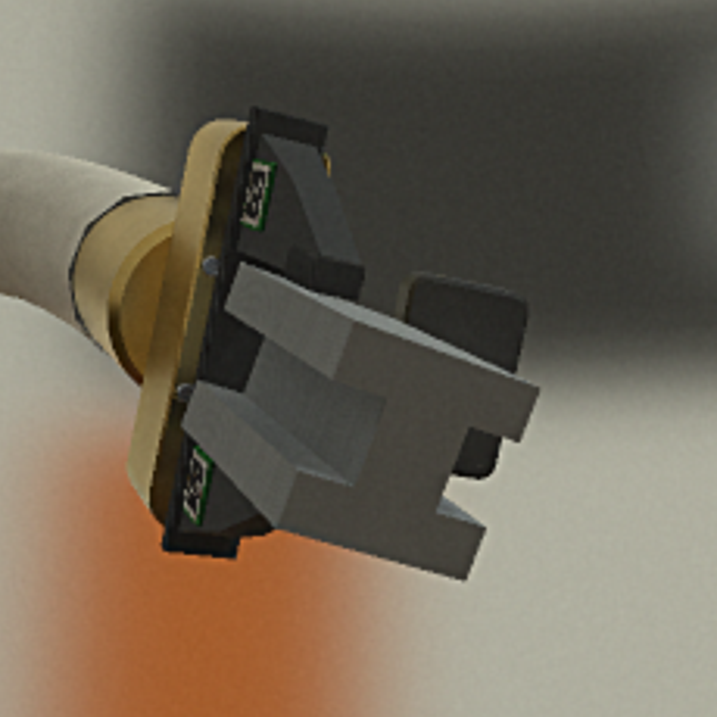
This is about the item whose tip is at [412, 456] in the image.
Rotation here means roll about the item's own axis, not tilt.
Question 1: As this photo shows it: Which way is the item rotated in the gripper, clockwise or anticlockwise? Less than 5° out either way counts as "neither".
clockwise
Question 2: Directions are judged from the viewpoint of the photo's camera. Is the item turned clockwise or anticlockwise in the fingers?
clockwise
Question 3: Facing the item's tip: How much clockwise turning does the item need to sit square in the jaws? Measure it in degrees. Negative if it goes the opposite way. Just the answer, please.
-9
